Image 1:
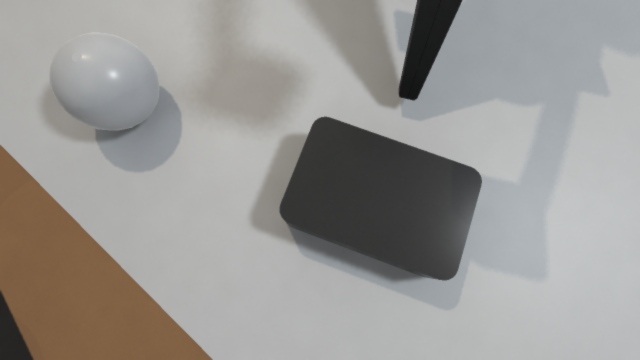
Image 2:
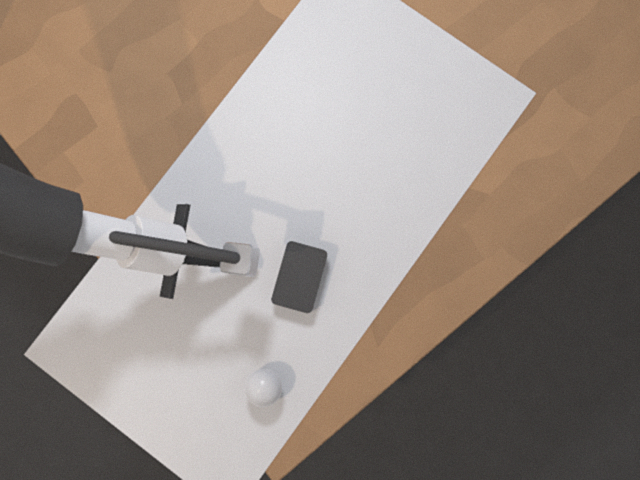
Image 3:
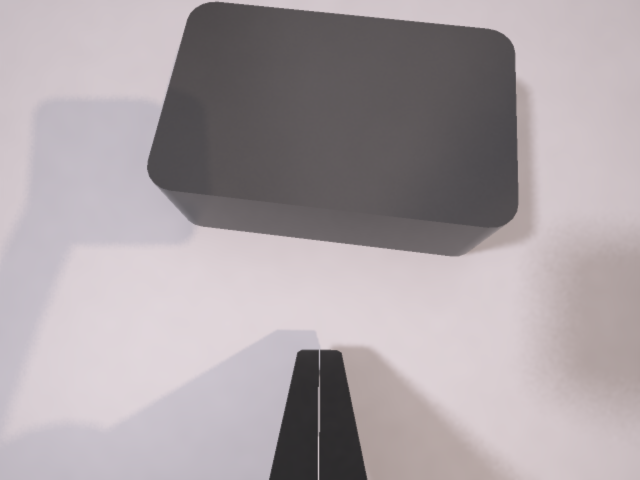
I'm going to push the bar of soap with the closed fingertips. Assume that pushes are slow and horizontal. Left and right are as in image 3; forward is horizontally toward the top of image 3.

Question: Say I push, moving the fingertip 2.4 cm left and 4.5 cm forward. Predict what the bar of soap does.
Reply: It slides, and turns clockwise by about 15° (seen from above).

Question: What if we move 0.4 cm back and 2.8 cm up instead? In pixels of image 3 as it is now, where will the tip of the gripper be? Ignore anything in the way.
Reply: [319, 384]

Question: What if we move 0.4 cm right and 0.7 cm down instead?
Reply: [334, 360]

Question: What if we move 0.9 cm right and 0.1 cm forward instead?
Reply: [356, 355]

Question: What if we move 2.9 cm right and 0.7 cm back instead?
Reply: [445, 390]
